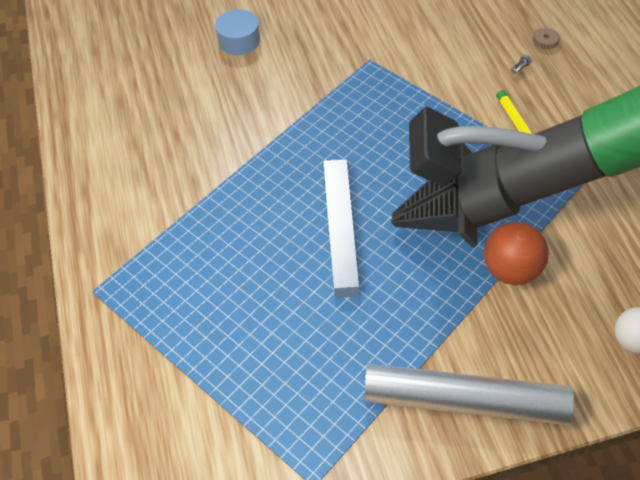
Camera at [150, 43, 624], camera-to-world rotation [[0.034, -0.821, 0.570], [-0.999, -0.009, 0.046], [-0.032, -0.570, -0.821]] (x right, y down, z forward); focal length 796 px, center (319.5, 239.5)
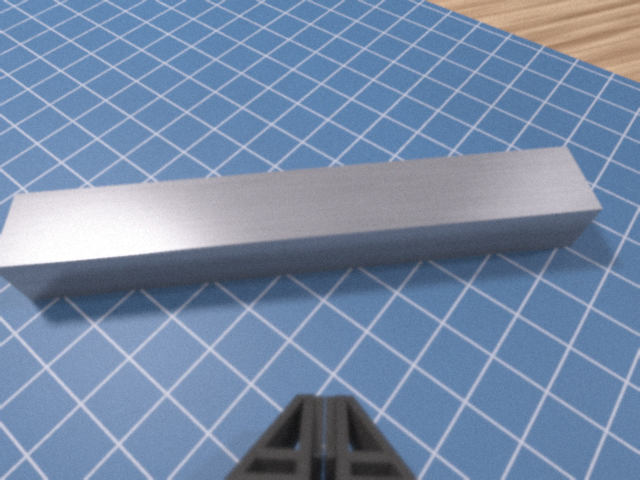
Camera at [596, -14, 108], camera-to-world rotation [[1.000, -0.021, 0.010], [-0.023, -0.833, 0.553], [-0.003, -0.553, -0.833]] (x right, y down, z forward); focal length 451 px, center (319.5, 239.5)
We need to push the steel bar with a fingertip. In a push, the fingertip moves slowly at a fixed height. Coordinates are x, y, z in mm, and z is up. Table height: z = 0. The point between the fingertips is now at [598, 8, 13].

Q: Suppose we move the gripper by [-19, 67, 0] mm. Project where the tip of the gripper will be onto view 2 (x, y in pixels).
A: [249, 166]

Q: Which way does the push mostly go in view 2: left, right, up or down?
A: up

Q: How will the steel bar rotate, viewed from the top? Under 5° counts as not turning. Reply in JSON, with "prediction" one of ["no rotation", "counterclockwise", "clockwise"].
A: {"prediction": "clockwise"}
